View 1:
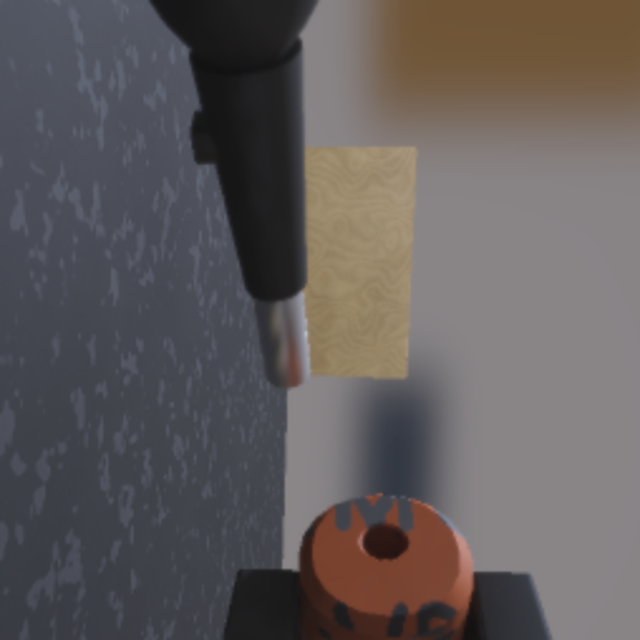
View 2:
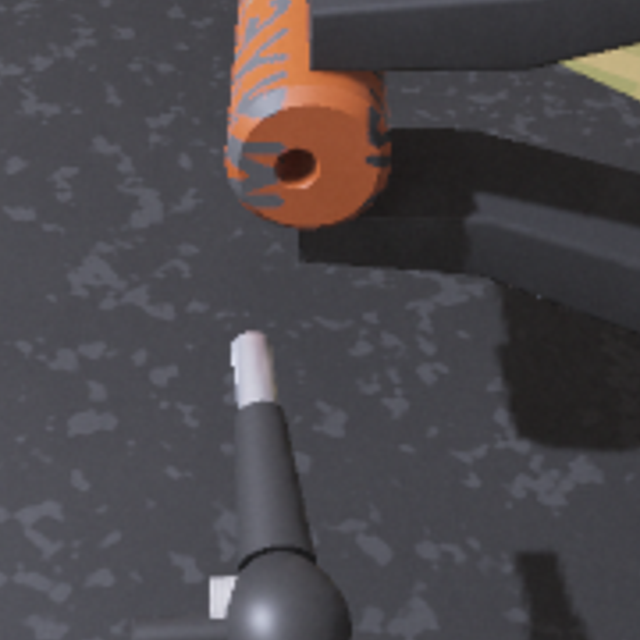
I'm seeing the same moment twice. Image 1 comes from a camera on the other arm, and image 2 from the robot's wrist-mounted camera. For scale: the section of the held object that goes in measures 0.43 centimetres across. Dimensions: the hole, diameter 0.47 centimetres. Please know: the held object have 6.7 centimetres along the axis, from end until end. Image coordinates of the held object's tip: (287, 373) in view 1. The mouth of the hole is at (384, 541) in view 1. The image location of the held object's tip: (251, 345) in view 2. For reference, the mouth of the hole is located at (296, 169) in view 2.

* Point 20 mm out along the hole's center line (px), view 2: (294, 280)
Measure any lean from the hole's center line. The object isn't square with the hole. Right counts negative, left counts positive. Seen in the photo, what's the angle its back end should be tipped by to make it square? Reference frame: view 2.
6.7°
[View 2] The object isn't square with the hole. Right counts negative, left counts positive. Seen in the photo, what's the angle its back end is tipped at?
-6.7°
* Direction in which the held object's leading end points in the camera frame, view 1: [0.08, 0.66, 0.75]
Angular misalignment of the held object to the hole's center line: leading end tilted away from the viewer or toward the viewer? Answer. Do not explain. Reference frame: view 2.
Toward
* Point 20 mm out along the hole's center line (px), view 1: (395, 393)
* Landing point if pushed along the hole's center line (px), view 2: (256, 240)
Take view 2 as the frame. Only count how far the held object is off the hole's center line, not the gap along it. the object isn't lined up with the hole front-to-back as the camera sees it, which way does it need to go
forward, toward the camera
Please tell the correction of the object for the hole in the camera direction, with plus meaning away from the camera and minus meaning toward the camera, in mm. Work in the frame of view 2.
-9.7 mm
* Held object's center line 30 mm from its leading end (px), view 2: (277, 573)
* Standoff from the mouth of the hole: 19.0 mm
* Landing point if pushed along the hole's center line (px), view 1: (293, 510)
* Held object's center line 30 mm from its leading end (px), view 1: (244, 41)
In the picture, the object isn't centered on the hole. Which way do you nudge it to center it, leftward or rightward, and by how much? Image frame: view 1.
Rightward, 9.8 mm
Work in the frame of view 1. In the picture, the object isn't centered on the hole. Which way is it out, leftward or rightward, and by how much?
Leftward, 9.8 mm
